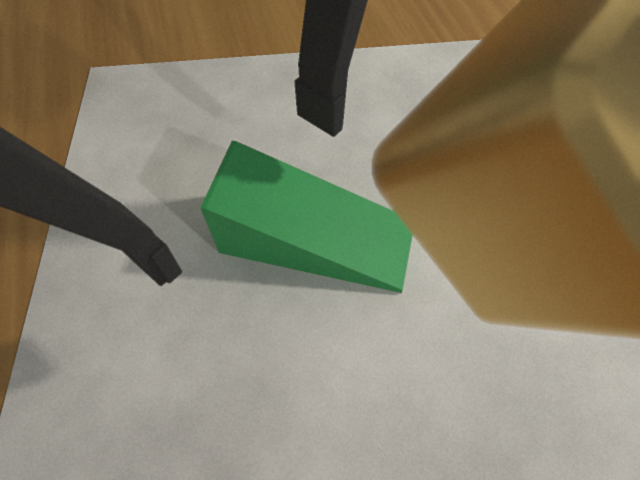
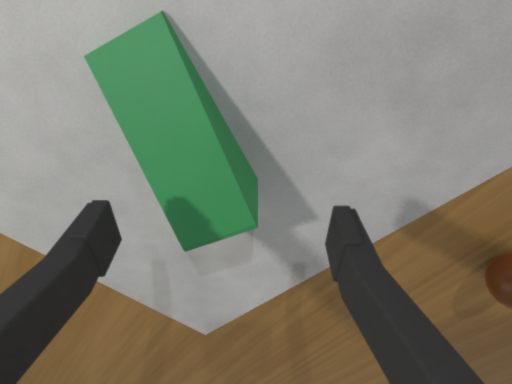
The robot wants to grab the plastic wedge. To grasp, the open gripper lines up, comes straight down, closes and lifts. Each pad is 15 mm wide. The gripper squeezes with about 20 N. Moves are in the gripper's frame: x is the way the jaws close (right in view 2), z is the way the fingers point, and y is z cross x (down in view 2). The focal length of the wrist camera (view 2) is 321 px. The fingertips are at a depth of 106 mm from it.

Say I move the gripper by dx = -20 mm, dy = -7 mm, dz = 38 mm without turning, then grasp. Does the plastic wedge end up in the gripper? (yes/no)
yes
